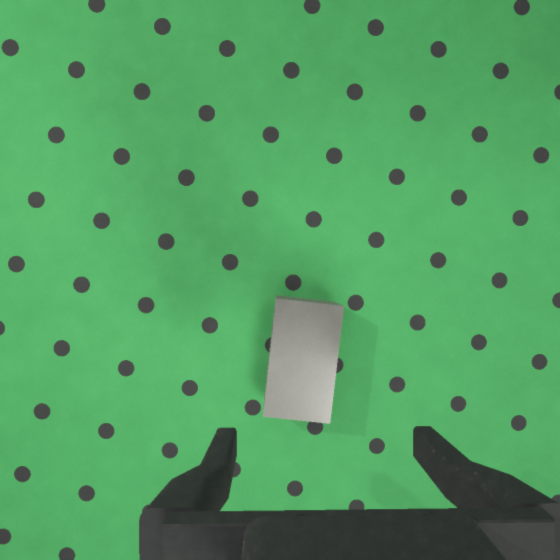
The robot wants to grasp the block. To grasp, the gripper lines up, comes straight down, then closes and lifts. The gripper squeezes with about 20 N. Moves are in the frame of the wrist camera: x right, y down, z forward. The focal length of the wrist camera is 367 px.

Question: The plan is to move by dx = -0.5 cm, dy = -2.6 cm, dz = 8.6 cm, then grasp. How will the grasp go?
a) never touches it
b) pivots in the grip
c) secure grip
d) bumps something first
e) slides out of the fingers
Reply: c

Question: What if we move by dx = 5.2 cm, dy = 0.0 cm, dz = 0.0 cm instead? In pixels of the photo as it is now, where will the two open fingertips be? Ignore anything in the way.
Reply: (355, 443) and (530, 442)
